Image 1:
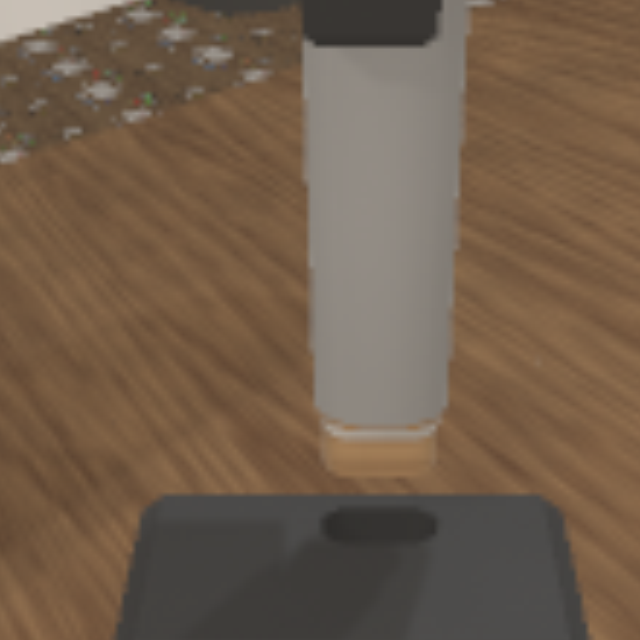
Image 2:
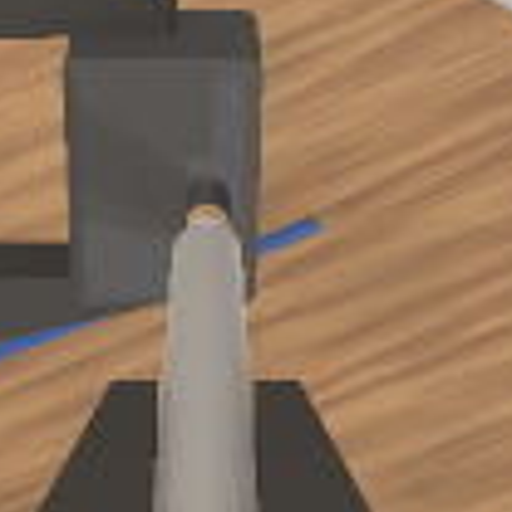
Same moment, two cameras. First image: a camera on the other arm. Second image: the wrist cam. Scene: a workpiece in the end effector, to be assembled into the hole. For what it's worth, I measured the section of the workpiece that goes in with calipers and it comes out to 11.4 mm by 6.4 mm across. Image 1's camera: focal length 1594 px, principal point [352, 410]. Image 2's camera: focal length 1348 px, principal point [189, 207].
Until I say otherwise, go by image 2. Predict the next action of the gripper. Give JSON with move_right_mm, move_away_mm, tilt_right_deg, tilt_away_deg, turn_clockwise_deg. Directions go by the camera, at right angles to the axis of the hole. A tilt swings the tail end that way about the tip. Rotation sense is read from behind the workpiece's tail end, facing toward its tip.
{"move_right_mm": 0.0, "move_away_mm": 0.0, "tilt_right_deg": 0, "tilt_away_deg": 0, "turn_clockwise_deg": 0}
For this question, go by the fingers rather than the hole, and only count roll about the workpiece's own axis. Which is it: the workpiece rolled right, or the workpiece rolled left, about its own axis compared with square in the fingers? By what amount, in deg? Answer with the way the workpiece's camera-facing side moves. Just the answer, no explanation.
0 degrees
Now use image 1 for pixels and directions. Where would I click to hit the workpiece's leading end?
[380, 462]
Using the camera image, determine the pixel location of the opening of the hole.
[379, 524]
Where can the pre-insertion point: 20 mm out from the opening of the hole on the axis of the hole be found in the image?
[381, 351]
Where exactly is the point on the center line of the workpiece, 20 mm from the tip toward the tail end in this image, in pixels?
[381, 282]
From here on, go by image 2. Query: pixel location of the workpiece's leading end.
[207, 234]
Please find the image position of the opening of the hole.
[207, 211]
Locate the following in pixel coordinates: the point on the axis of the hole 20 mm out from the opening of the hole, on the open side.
[206, 277]
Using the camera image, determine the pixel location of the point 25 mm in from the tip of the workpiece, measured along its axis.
[206, 325]
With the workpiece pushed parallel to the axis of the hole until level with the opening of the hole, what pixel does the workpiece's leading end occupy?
[207, 211]
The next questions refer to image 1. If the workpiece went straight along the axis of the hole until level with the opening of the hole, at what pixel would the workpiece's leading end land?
[379, 524]
